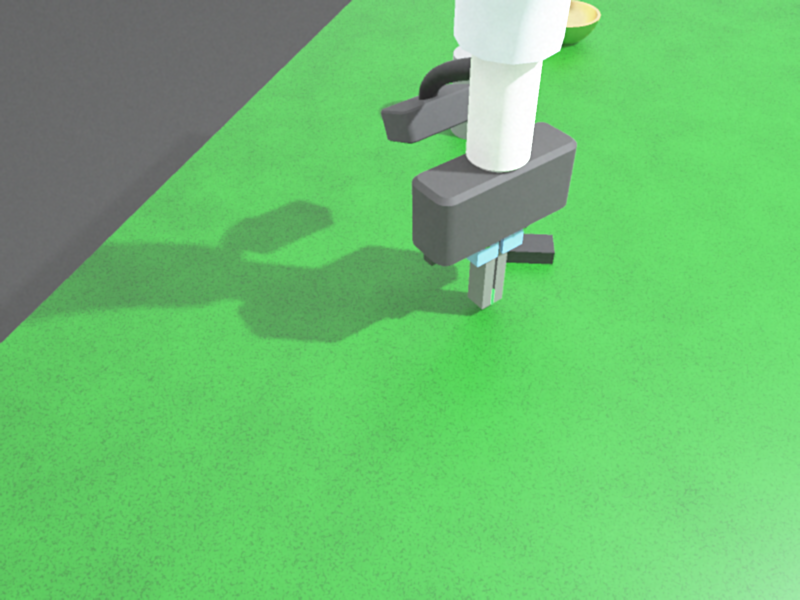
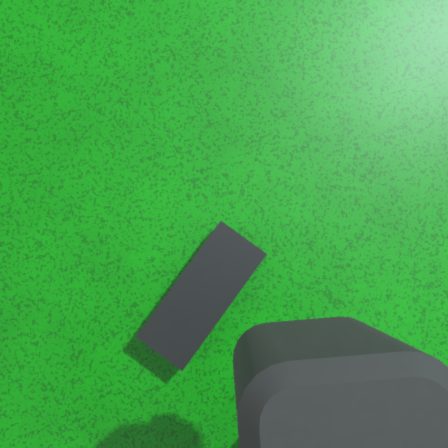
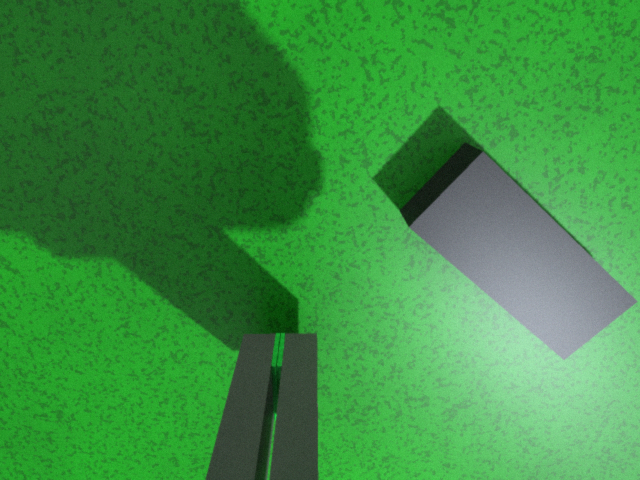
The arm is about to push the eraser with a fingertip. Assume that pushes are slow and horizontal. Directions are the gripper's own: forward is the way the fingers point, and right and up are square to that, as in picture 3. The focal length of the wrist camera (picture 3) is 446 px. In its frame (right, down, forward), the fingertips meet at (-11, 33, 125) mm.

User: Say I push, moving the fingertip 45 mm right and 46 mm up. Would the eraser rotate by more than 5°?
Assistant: Yes.
